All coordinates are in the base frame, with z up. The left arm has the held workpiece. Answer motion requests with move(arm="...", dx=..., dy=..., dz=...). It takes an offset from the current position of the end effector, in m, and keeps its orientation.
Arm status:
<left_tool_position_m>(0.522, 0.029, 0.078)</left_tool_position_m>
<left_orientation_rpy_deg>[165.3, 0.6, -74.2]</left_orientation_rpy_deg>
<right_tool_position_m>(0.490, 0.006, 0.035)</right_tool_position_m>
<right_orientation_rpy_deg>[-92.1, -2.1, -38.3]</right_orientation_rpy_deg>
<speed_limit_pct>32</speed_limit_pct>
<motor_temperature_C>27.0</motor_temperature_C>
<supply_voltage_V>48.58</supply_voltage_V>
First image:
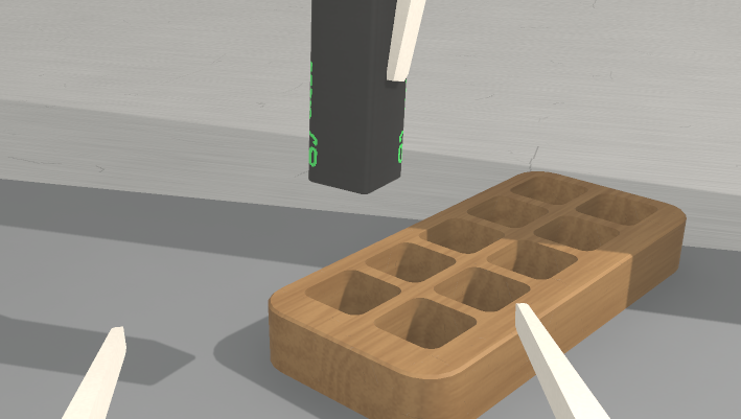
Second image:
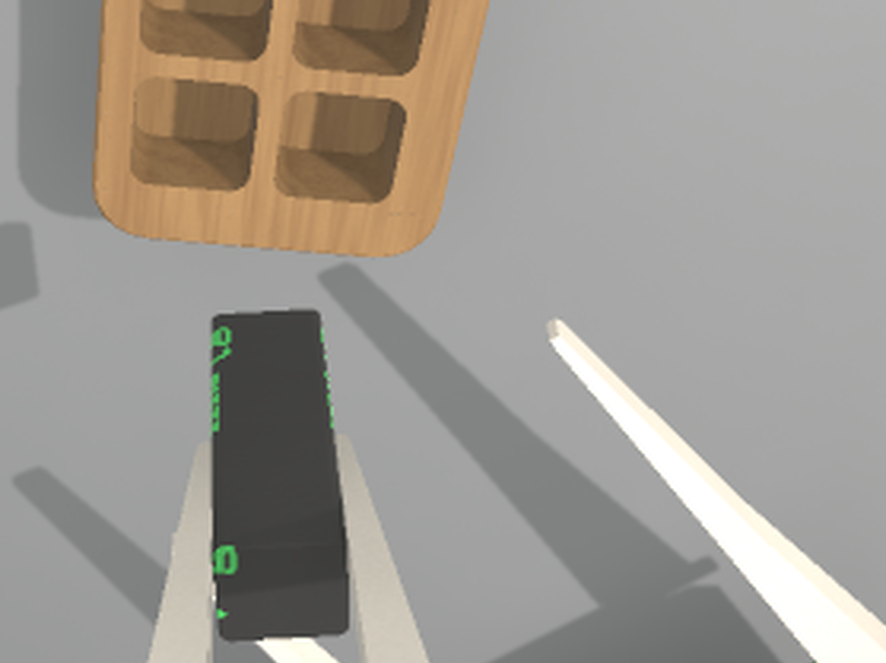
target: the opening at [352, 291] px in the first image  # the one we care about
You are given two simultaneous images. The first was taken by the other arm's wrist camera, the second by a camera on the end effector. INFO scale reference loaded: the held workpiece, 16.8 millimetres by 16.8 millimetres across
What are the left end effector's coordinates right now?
(0.522, 0.029, 0.078)
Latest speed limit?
32%
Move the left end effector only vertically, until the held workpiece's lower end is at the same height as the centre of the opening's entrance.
move(arm="left", dx=0.000, dy=0.000, dz=-0.040)
